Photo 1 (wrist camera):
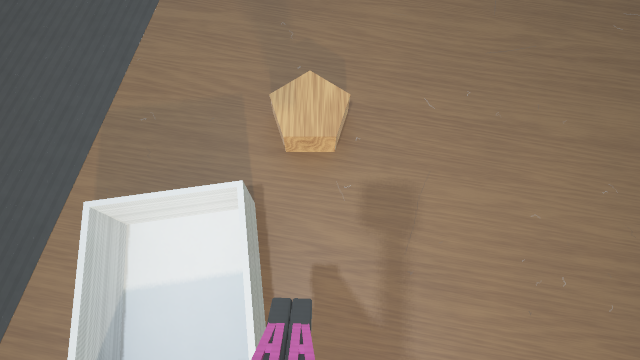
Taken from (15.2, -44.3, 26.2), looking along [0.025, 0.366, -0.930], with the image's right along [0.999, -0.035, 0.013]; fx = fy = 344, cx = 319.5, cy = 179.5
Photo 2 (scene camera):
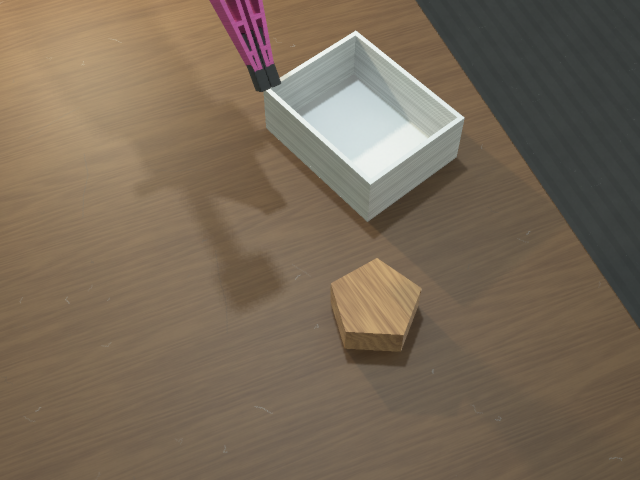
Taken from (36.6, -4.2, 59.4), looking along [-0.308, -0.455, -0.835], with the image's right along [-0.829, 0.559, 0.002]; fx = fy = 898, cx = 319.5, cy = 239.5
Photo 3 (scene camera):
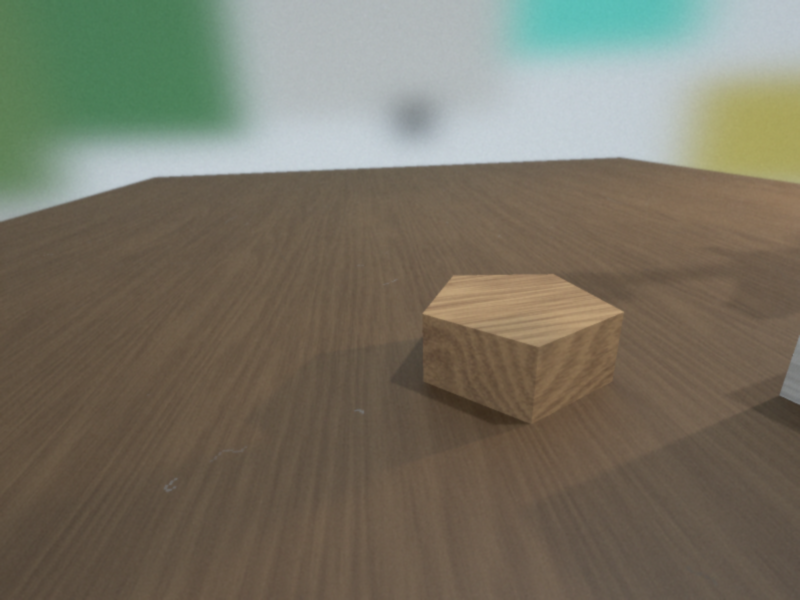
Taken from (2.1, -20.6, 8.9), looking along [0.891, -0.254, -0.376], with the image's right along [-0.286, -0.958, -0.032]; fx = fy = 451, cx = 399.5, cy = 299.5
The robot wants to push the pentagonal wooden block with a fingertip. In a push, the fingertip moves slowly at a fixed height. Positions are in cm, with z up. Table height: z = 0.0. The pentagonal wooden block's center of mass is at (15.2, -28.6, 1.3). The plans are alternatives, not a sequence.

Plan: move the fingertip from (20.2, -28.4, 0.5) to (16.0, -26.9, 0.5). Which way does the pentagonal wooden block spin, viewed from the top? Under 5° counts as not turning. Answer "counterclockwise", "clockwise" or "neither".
counterclockwise

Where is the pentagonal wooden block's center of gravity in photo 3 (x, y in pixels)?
(513, 334)

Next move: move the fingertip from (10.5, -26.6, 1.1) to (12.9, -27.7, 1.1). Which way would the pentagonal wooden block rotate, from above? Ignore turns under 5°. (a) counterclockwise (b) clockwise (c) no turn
c

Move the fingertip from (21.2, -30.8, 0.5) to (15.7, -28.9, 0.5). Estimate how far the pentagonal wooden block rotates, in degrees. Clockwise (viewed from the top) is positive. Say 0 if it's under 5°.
0

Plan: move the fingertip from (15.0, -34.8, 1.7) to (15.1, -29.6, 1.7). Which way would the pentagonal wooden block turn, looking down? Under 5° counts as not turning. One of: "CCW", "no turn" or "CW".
no turn
